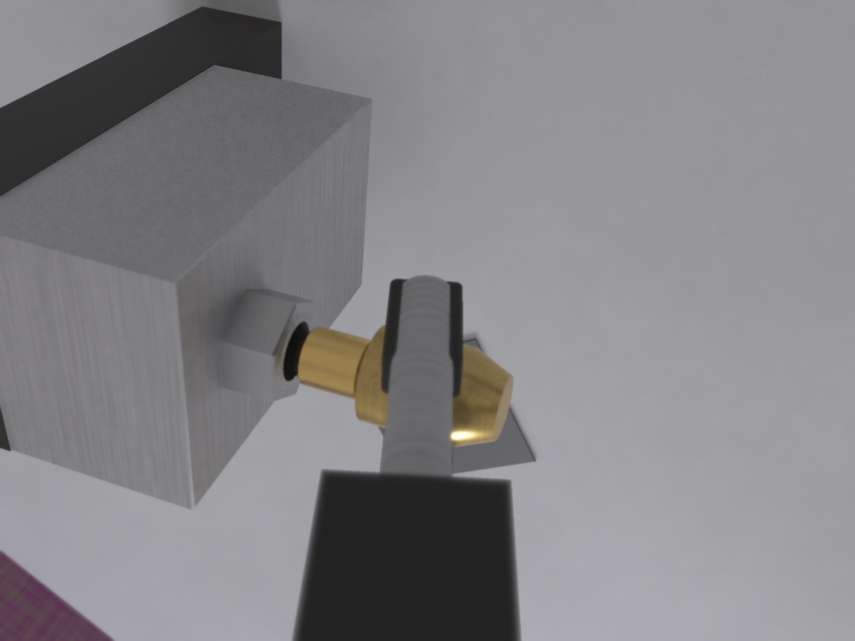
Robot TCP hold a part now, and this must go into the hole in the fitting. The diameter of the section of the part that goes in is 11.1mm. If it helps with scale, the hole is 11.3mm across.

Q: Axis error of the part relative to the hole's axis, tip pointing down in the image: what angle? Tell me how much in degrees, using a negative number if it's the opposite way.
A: 0
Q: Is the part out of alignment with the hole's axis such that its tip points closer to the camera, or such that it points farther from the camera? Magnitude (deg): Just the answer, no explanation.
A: 3° farther
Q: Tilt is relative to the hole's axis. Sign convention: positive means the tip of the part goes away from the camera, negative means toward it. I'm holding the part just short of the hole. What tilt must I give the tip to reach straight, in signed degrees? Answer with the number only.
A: -3
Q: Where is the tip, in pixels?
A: (303, 353)
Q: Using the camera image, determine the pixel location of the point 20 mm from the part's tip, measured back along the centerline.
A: (406, 381)
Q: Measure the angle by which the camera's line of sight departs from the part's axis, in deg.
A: 68
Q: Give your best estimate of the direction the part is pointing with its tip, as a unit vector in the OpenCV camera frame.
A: [-0.93, -0.24, 0.26]
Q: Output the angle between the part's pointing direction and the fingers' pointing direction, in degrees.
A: 71
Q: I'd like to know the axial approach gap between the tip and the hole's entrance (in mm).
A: 1.5
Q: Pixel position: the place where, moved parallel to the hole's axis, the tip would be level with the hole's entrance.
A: (296, 351)
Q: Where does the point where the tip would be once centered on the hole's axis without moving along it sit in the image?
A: (303, 353)
